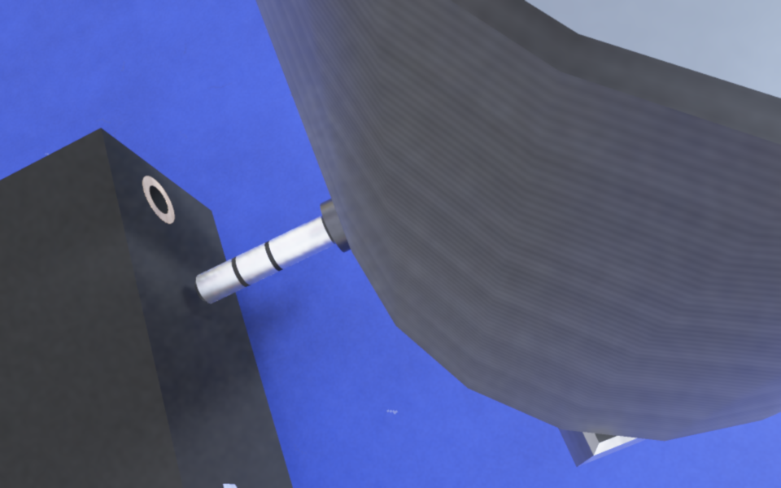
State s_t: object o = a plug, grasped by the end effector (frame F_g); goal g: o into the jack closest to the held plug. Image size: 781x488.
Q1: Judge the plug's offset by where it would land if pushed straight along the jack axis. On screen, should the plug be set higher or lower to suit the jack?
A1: higher

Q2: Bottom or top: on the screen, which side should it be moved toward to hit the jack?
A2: top

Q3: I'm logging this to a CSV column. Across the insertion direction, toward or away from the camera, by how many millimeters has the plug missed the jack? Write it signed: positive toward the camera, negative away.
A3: 12.4

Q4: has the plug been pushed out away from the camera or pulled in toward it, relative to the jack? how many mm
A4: pulled in toward the camera, 12.4 mm
